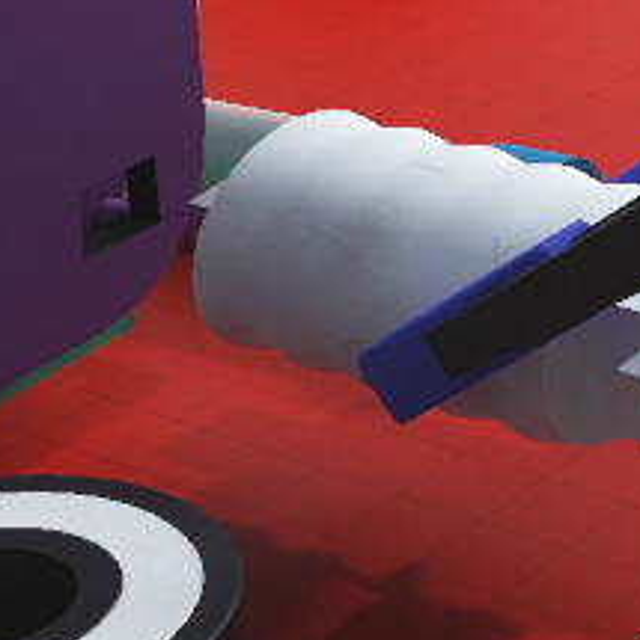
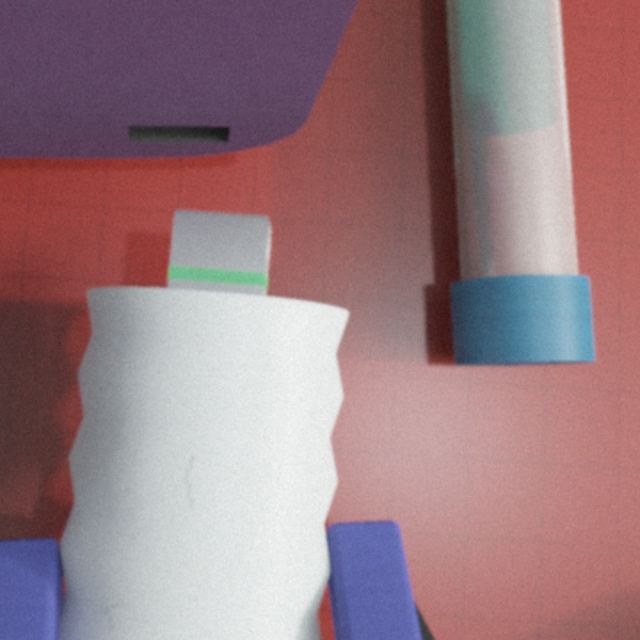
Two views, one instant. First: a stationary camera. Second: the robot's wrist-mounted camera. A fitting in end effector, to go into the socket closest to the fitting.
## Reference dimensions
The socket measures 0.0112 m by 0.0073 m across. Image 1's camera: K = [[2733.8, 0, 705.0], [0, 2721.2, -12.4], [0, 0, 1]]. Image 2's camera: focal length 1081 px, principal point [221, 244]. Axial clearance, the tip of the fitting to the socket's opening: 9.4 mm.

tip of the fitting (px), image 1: [227, 208]
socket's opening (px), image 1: [119, 207]
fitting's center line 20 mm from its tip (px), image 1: [380, 252]
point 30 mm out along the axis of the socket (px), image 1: [366, 264]
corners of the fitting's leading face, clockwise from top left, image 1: [187, 202], [256, 160], [265, 214], [197, 256]
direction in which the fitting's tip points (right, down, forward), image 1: [-0.82, -0.16, 0.55]
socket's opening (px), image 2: [179, 134]
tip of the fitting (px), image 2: [224, 217]
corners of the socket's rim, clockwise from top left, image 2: [126, 125], [230, 126], [228, 142], [130, 142]
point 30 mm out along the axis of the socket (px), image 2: [178, 407]
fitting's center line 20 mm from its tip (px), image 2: [208, 400]
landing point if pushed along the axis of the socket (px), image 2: [223, 134]
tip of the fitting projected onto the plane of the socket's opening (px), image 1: [153, 191]
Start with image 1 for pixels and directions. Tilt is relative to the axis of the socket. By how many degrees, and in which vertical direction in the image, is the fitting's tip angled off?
3° up
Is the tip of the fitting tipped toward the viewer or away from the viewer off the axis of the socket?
away
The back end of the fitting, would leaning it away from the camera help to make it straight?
Yes
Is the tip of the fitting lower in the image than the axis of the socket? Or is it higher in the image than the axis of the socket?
higher
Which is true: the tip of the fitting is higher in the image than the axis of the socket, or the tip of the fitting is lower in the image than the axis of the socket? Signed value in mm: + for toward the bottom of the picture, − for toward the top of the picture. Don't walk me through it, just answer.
-2.3
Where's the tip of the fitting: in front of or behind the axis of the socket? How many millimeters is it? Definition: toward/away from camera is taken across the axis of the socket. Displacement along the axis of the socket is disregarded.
4.5 mm behind
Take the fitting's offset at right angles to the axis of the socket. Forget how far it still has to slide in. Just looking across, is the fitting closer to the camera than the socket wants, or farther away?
farther away
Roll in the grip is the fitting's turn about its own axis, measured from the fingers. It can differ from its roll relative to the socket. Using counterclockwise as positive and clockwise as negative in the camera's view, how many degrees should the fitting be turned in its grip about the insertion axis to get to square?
-6°
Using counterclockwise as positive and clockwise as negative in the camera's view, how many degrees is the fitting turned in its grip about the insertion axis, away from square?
+6°
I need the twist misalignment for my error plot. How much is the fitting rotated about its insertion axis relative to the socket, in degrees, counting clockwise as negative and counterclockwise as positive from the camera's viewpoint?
6°
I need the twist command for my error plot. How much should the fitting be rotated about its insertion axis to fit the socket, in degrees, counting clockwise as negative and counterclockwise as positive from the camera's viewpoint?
-6°
